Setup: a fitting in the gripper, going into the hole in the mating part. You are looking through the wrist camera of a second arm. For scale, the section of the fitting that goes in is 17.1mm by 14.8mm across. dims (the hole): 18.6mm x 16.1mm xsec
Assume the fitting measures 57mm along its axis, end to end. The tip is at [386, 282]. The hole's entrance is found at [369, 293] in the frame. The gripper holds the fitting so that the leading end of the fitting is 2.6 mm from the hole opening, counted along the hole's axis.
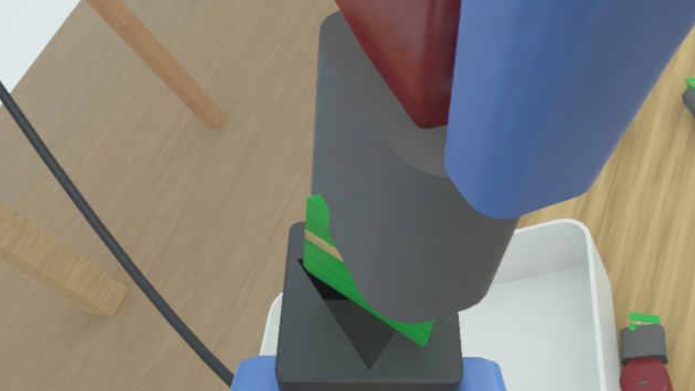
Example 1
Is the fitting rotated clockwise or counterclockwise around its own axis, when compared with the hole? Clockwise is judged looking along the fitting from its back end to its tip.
counterclockwise
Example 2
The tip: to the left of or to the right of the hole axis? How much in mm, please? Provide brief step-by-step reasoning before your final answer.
Tip at [386, 282], hole at [369, 293]
Gap along the axis ≈ 2.6 mm
Pushed straight in, it lands at [386, 295]
Its miss has a component of 16.3 px right
Scale that way ≈ 8.29 px/mm
Offset = 16.3 / 8.29 = 2.0 mm
Answer: right, 2.0 mm
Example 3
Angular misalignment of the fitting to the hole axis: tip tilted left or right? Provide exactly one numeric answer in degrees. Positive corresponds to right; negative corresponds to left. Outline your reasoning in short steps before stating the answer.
Tip at [386, 282]
30 mm back along its center line: [438, 51]
If it were straight, that would be at [396, 49]
The difference has a component of 41.6 px right
At about 12.66 px/mm, that's 41.6 / 12.66 = 3.3 mm
Its back end leans asin(3.3 / 30) = 6° that way, so its tip points left
Answer: -6
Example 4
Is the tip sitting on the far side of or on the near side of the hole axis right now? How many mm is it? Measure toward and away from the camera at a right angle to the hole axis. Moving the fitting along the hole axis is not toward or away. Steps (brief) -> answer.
Tip at [386, 282], hole at [369, 293]
Gap along the axis ≈ 2.6 mm
Pushed straight in, it lands at [386, 295]
Its miss has a component of 2.0 px to the near side
Scale that way ≈ 6.66 px/mm
Offset = 2.0 / 6.66 = 0.3 mm
Answer: near side, 0.3 mm
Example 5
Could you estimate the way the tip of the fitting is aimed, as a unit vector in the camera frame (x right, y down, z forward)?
[-0.13, 0.57, 0.81]
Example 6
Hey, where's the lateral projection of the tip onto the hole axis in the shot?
[370, 280]
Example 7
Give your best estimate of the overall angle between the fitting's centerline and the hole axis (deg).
6°
